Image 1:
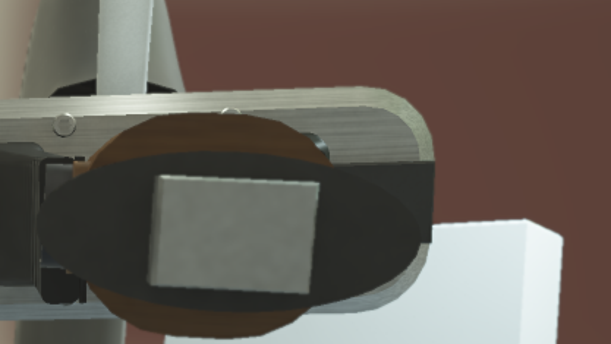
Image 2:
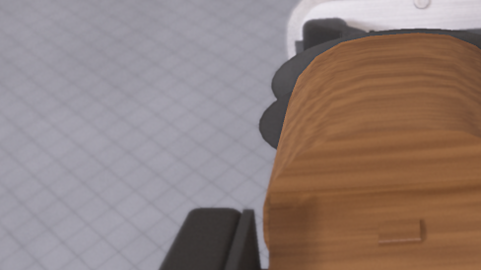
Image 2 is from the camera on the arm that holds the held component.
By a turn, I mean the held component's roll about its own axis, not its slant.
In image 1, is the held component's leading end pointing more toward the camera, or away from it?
toward

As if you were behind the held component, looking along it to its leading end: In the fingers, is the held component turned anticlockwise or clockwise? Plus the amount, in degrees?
4 degrees anticlockwise

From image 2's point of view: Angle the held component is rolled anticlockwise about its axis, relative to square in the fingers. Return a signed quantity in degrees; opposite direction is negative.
4

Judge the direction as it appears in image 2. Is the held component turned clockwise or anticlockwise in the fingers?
anticlockwise

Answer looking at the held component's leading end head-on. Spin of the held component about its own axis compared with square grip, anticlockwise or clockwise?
clockwise
